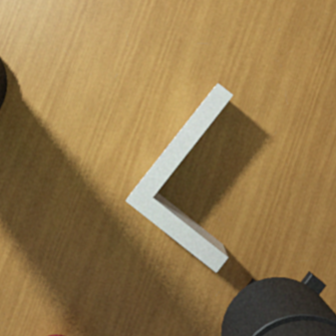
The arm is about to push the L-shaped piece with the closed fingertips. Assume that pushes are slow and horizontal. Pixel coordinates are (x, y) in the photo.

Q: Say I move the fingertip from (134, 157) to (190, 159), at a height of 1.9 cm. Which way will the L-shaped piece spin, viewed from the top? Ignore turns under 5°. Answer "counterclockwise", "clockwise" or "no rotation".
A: clockwise
